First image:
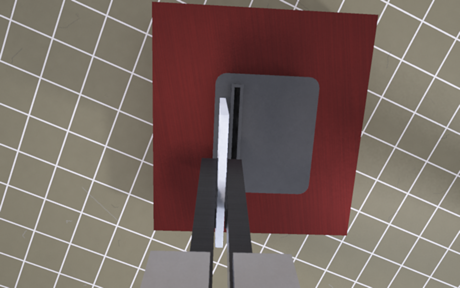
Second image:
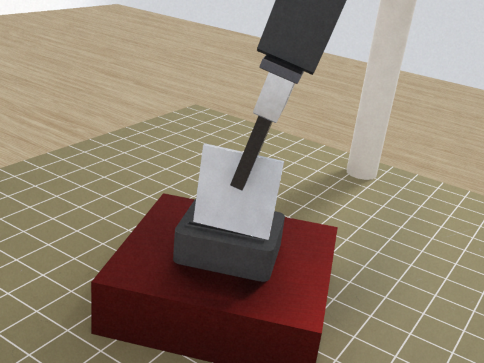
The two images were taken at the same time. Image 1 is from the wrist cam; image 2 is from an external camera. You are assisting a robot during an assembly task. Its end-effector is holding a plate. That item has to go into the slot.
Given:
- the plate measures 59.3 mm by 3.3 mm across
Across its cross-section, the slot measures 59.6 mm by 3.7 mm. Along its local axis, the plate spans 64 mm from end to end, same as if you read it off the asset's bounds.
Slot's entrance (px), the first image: [235, 134]
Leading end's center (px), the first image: [220, 145]
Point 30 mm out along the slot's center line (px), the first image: [237, 143]
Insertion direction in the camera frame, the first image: [-0.03, -0.21, 0.98]
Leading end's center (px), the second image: [230, 229]
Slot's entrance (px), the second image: [224, 230]
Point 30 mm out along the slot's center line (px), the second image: [228, 196]
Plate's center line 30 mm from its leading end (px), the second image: [236, 195]
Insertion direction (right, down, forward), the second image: [-0.10, 0.90, 0.42]
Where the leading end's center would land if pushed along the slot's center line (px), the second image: [230, 237]
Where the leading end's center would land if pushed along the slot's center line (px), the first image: [220, 143]

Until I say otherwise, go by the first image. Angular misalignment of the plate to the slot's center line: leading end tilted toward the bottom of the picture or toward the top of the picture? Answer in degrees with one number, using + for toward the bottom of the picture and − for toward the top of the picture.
-3

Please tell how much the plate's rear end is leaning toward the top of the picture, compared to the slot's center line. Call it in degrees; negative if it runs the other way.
-3

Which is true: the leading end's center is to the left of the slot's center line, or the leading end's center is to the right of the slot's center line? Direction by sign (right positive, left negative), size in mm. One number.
-9.4

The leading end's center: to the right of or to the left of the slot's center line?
Left

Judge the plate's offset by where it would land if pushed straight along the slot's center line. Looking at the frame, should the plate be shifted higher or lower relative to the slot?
Higher

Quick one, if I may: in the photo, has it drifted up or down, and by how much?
Down, 5.9 mm
